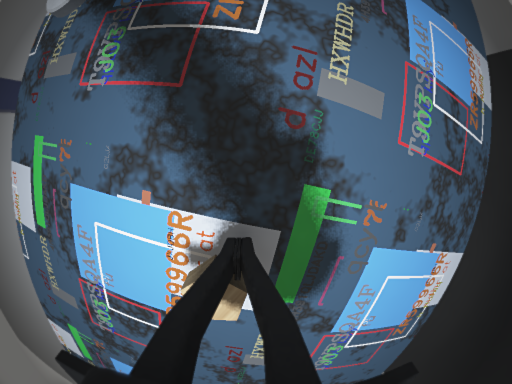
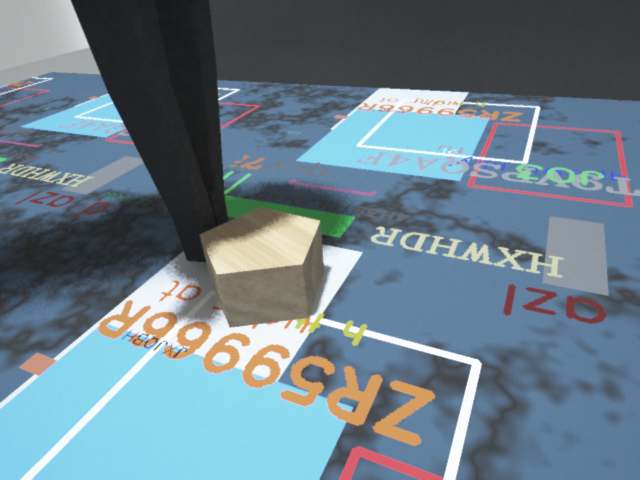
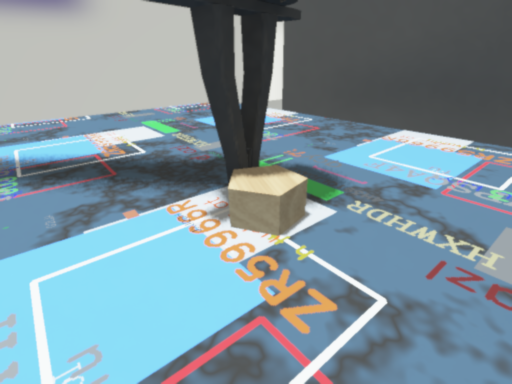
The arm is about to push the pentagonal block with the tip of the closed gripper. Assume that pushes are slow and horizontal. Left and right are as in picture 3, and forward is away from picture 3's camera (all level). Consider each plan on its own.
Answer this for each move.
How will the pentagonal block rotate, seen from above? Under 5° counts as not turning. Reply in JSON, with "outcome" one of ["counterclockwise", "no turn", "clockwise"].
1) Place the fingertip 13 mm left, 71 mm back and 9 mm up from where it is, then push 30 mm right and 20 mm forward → {"outcome": "counterclockwise"}
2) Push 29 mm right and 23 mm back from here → {"outcome": "clockwise"}
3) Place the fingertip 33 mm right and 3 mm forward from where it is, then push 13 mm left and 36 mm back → {"outcome": "no turn"}
